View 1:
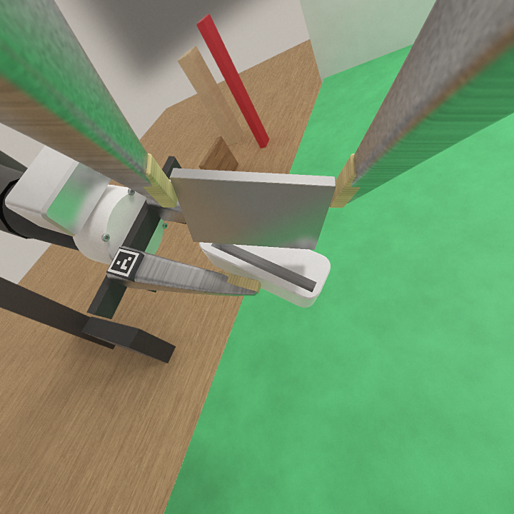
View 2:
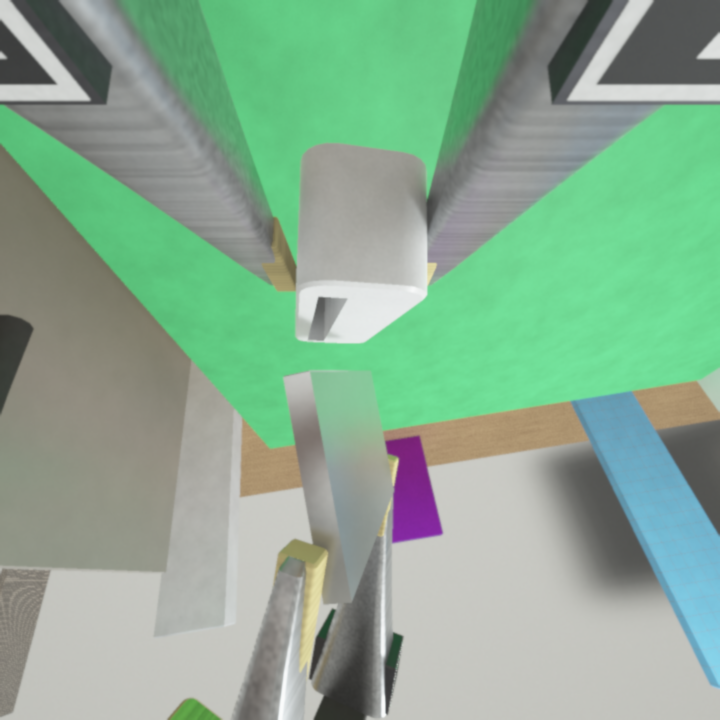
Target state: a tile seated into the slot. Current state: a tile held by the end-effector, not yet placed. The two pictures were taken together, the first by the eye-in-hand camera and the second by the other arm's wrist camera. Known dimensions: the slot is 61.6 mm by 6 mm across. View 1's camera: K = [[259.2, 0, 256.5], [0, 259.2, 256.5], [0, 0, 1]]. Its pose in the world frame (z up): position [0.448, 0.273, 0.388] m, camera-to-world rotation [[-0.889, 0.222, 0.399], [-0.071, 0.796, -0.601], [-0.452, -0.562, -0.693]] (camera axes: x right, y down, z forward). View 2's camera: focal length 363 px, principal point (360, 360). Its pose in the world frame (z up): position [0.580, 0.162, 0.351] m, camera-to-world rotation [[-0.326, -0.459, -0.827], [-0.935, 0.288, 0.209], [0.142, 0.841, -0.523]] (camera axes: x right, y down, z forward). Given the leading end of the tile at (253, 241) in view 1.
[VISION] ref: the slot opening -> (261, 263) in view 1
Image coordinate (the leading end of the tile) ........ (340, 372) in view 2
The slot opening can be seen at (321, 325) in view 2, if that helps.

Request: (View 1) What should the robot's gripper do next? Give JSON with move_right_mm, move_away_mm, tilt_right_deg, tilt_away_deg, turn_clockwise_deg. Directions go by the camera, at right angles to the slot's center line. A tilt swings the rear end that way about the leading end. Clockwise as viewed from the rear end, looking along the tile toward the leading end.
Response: {"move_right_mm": 1.4, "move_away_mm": -7.3, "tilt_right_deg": -7, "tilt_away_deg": -10, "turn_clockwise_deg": 23}

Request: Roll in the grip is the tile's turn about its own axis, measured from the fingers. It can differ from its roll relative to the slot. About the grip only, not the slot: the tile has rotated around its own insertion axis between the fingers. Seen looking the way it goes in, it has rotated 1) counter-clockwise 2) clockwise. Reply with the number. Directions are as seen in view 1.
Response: 2

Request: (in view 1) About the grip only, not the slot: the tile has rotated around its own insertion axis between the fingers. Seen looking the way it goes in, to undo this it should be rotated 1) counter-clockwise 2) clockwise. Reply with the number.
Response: 1
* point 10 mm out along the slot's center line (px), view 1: (260, 256)
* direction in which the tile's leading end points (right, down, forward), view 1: [0.00, 0.53, 0.85]
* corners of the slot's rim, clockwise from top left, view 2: (318, 296), (348, 298), (323, 341), (307, 340)
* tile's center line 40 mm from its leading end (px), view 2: (368, 524)
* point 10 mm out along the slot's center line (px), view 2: (320, 360)
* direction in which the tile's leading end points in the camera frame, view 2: [-0.19, -0.98, 0.07]
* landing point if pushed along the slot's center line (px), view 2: (341, 322)
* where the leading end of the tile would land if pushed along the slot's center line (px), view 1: (256, 251)
